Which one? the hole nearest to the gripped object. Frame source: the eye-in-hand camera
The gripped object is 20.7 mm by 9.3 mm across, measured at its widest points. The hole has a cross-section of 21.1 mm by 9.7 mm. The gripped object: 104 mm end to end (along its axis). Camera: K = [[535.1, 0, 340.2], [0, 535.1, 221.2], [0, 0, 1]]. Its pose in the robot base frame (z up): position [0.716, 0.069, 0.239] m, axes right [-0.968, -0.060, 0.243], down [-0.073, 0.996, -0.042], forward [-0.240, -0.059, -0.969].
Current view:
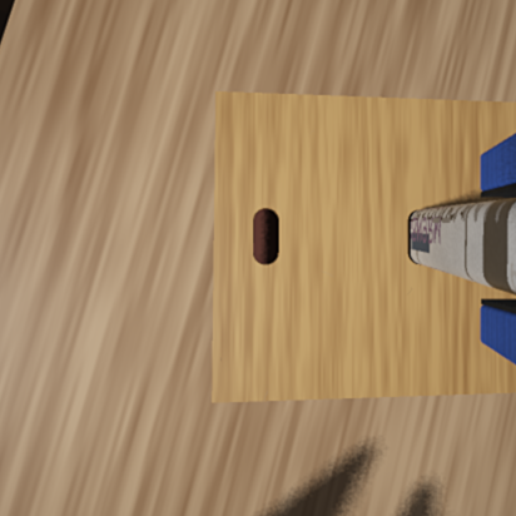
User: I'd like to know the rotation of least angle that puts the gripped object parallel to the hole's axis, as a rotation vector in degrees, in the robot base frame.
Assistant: [2, -2, 0]
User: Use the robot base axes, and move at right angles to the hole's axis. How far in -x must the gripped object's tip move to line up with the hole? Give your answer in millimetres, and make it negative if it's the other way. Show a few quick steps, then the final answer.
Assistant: Move down in the image ≈ 0.1 mm, along [-0.12, 0.99, 0.01]
Move away from the camera ≈ 0.1 mm, along [-0.99, -0.12, 0.12]
x: 0.1 × -0.12 + 0.1 × -0.99 = -0.1 mm
Answer: +0.1
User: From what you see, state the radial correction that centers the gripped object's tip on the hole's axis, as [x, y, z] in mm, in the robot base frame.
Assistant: [-0.1, 0.1, 0.0]
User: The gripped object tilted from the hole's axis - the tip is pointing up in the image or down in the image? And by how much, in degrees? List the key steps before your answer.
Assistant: Tip at (422, 236)
50 mm back along its center line: (464, 240)
If it were straight, that would be at (470, 233)
The difference has a component of 6.7 px down in the image
At about 3.56 px/mm, that's 6.7 / 3.56 = 1.9 mm
Its rear end leans asin(1.9 / 50) = 2° that way, so its tip points up in the image
Answer: 2 degrees up
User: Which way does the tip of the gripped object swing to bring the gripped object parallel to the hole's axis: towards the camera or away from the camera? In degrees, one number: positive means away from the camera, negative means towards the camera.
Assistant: -2
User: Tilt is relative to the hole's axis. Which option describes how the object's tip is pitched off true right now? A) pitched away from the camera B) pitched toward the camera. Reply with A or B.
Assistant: A
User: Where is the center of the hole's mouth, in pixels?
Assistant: (420, 236)
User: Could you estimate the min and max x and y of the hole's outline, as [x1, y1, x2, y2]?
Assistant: [407, 209, 432, 264]
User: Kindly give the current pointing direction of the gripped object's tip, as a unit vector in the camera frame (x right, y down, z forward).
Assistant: [-0.08, 0.00, 1.00]
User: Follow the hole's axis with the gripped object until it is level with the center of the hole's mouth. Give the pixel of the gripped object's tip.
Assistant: (419, 236)
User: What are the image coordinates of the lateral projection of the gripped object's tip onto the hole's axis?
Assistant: (422, 236)
